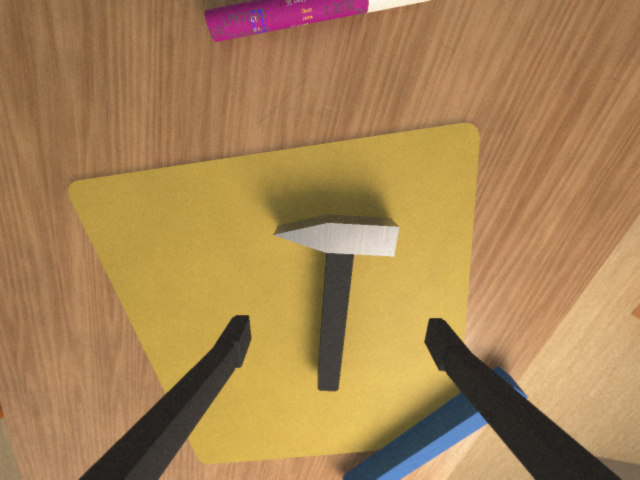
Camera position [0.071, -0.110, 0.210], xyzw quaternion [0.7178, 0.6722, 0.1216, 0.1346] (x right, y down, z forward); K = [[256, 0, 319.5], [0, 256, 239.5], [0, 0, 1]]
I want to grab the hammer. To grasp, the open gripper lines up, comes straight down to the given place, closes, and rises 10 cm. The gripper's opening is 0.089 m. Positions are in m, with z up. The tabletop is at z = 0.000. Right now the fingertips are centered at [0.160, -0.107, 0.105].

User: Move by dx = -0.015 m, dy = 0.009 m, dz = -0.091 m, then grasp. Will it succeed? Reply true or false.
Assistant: false

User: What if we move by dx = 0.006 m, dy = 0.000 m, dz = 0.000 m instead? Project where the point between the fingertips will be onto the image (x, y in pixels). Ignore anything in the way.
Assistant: [338, 338]

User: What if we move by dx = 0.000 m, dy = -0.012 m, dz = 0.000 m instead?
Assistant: [314, 329]

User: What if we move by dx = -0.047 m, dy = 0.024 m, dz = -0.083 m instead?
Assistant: [361, 200]

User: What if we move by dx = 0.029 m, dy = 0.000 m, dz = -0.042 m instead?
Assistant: [336, 321]

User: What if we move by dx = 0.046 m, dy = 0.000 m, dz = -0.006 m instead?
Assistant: [340, 384]

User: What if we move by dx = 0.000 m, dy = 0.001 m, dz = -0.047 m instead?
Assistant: [335, 281]

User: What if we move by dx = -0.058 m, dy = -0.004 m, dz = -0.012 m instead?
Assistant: [324, 212]

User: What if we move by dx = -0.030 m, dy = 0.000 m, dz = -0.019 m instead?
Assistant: [333, 259]
